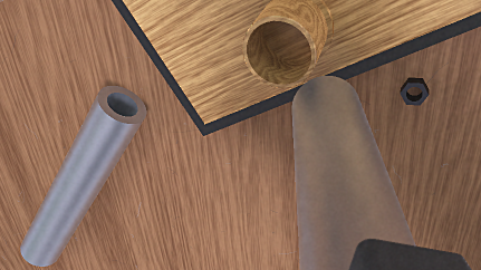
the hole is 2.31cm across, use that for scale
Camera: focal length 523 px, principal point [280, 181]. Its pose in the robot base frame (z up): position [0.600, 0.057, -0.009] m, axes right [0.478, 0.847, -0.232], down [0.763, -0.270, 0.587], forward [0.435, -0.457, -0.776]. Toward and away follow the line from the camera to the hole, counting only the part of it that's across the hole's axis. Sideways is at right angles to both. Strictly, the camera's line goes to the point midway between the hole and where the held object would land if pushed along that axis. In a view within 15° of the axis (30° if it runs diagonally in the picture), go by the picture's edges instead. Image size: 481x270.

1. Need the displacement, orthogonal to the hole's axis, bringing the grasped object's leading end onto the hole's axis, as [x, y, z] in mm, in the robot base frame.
[-19.8, -11.1, 0.0]

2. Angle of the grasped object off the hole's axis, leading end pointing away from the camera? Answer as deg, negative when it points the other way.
12.8

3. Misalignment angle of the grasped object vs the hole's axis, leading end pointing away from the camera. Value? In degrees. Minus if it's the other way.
12.8
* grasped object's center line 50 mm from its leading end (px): [341, 181]
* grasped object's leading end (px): [325, 108]

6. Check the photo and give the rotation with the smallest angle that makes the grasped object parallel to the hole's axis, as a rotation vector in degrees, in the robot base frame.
[16, 1, 0]
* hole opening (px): [278, 53]

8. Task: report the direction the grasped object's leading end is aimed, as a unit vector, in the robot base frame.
[0.02, -0.27, -0.96]
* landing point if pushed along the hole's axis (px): [332, 90]
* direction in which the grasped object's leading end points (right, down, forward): [0.00, -0.48, 0.88]

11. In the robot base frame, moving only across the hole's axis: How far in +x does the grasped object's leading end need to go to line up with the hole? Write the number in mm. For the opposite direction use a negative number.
-19.8

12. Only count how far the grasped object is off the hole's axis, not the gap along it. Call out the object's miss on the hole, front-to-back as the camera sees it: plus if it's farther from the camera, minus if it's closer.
+4.1 mm
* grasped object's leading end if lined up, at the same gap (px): [269, 70]

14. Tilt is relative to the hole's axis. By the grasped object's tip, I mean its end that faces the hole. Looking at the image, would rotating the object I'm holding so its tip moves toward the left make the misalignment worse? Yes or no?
Yes
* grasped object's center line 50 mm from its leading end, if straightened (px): [293, 201]
